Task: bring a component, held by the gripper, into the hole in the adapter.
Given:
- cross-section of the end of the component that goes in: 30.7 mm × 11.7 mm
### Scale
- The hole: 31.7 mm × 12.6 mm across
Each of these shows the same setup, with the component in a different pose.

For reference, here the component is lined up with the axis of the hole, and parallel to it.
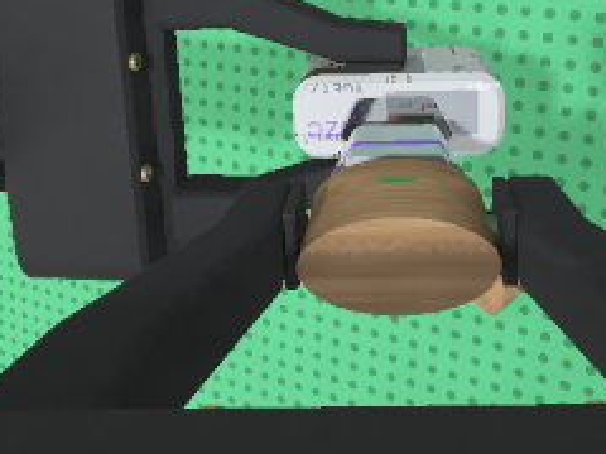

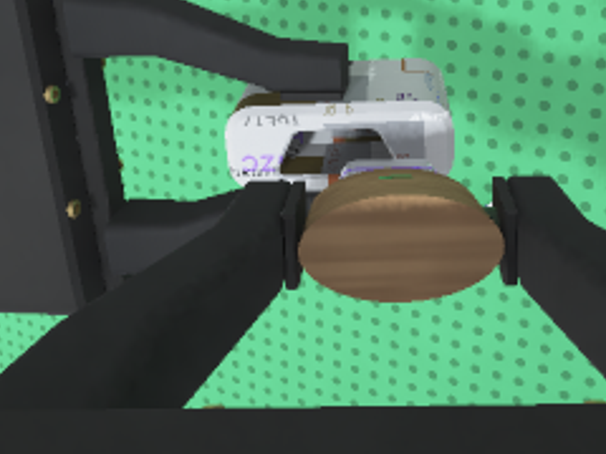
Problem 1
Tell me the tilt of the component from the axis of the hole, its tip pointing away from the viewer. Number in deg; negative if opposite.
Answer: +17
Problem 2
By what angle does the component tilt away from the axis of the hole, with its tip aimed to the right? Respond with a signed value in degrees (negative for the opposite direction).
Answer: -1
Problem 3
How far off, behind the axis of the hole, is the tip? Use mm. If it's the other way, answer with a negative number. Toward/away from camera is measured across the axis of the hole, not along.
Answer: +4

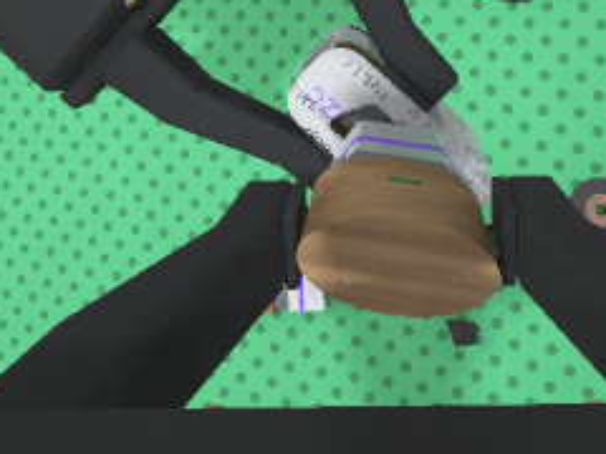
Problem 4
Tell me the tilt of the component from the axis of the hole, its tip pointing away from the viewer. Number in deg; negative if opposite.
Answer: 0
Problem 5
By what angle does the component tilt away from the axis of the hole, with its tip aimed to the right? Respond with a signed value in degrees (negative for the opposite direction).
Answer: 0
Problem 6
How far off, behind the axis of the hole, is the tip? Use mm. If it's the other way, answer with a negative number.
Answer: -2

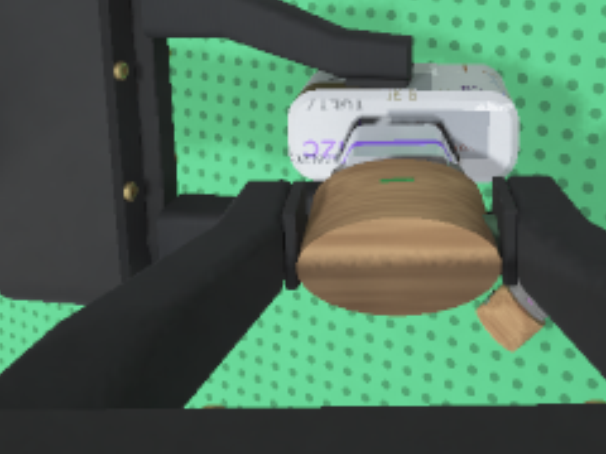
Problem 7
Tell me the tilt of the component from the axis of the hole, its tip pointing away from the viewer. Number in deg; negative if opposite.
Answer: -1
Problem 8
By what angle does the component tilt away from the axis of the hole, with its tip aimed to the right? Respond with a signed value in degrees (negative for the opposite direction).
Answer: -3

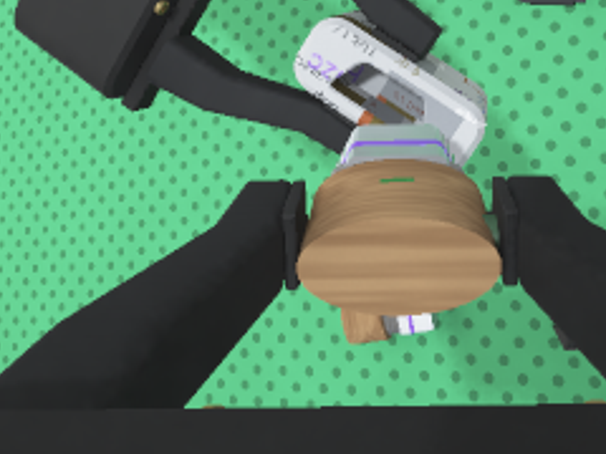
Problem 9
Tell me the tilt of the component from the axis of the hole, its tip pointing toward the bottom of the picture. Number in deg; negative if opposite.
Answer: -5
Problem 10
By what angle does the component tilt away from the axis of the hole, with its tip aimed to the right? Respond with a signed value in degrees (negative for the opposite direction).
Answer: -8
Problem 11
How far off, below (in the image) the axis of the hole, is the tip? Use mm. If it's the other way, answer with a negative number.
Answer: +6

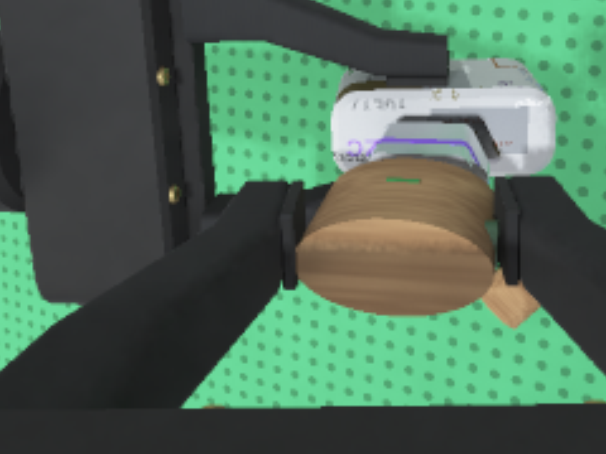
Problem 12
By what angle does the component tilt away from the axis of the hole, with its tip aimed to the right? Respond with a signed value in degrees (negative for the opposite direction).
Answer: +9
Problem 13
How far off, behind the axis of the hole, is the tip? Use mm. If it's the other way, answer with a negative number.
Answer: -3

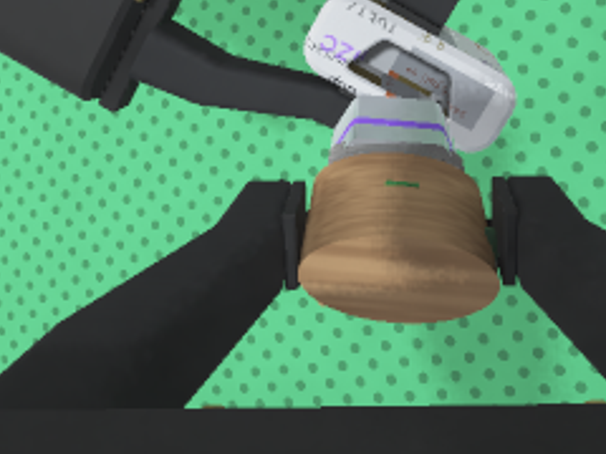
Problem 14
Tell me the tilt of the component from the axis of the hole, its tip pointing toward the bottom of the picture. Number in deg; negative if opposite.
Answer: -10
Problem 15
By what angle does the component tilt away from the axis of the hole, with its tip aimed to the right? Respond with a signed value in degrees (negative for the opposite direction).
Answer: 0
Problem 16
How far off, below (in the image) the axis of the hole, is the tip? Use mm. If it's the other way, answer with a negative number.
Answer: +6

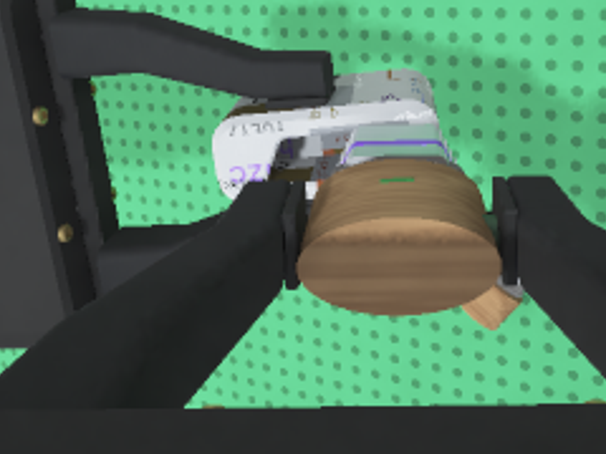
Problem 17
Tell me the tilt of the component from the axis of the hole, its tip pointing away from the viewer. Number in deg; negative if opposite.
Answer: 0
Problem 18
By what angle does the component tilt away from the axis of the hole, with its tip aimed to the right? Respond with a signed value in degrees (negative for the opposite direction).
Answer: 0
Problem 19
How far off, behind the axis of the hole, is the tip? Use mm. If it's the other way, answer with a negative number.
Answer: -7
